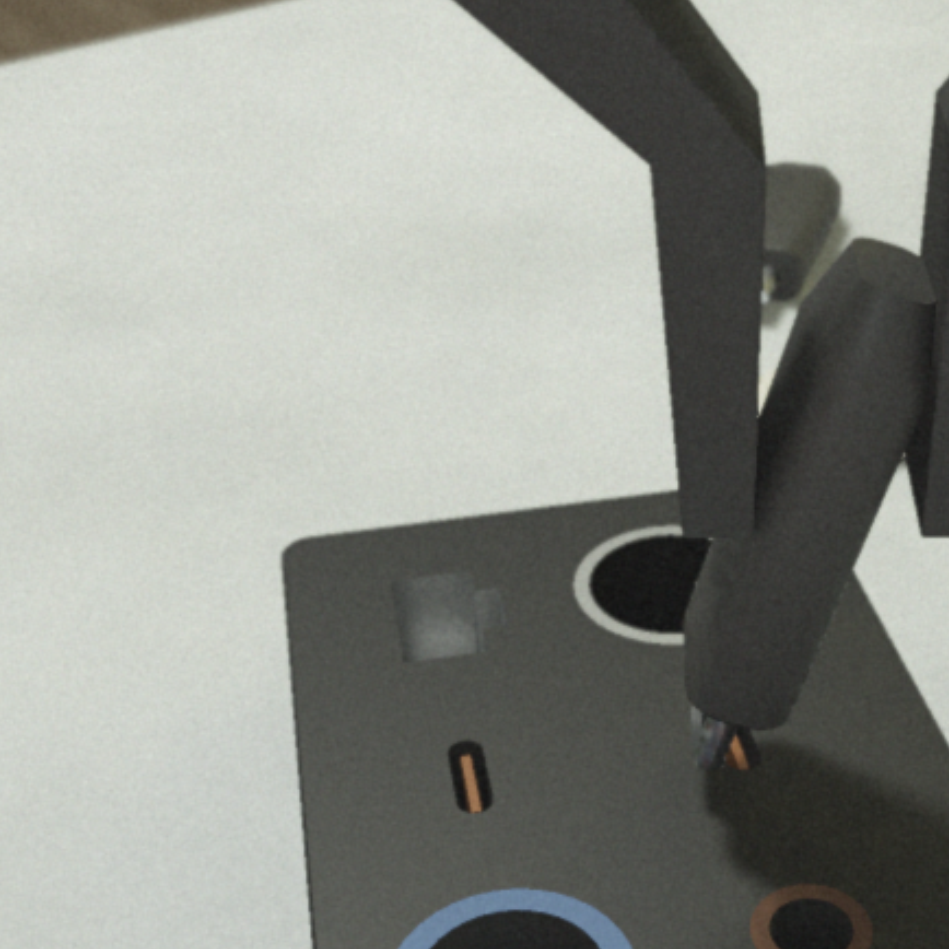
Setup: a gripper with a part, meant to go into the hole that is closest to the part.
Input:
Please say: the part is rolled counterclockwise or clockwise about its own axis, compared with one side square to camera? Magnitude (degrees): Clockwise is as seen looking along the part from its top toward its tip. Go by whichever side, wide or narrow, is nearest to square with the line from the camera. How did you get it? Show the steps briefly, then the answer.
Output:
Across its tip, its midline runs from (690, 735) to (720, 742)
Square to the camera, that would run from (691, 733) to (720, 745)
So it's rolled about 15° counterclockwise
=> 15° counterclockwise

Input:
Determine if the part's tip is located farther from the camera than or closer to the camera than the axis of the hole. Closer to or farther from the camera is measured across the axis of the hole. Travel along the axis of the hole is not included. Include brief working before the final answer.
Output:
Tip at (705, 739), hole at (734, 734)
Gap along the axis ≈ 3.0 mm
Pushed straight in, it lands at (705, 767)
Its miss has a component of 33.1 px closer to the camera
Scale that way ≈ 8.23 px/mm
Offset = 33.1 / 8.23 = 4.0 mm
=> closer

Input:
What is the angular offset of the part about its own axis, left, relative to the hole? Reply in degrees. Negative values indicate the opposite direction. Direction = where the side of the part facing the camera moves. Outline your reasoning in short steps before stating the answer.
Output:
Across its tip, its midline runs from (690, 735) to (720, 742)
Matched to the hole, that would run from (691, 737) to (720, 740)
So it's rolled about 13° left
=> 13

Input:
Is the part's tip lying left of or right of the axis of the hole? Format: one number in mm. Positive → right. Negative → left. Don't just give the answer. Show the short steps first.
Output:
Tip at (705, 739), hole at (734, 734)
Gap along the axis ≈ 3.0 mm
Pushed straight in, it lands at (705, 767)
Its miss has a component of 27.8 px left
Scale that way ≈ 12.3 px/mm
Offset = 27.8 / 12.3 = 2.3 mm
=> -2.3

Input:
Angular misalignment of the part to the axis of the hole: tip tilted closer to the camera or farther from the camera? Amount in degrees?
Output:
4° closer

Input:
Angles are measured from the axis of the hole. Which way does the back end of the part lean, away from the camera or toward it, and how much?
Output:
Away from the camera, 4 degrees.

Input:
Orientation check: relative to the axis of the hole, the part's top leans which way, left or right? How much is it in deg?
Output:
17° right

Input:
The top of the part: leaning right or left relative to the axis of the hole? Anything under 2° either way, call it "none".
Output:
right
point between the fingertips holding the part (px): (830, 486)
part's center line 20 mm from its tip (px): (788, 532)
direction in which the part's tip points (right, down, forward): [-0.29, 0.78, 0.55]
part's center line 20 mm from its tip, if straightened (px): (709, 530)
